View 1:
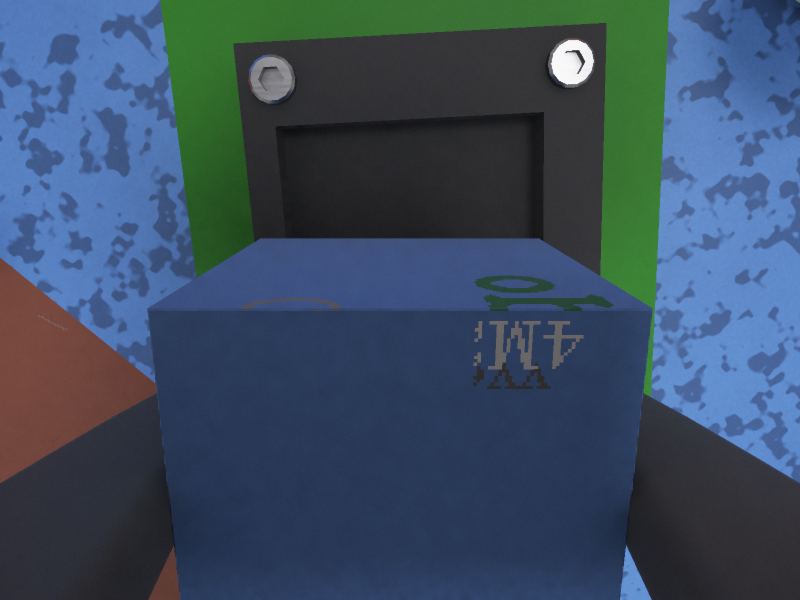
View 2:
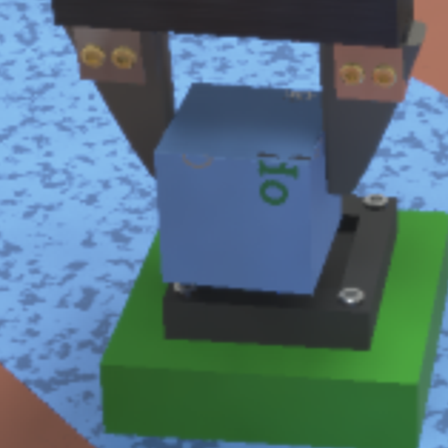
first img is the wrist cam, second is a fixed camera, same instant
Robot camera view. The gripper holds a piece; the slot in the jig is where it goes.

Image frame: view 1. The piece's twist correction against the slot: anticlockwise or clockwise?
The twist correction is anticlockwise.
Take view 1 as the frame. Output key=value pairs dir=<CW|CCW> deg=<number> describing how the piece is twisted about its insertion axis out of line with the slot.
dir=CW deg=3
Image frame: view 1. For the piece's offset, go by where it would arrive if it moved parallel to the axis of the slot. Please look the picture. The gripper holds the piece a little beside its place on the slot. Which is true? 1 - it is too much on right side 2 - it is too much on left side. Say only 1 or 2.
2
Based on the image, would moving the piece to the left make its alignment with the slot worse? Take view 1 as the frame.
Yes
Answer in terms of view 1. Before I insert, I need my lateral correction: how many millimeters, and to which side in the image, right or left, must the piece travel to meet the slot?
2.5 mm, right
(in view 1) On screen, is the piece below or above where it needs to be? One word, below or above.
below
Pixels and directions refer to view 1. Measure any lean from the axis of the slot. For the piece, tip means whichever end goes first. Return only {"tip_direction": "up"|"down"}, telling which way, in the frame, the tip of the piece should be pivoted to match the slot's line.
{"tip_direction": "down"}
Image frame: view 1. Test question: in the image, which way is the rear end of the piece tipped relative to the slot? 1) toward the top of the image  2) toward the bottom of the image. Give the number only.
2
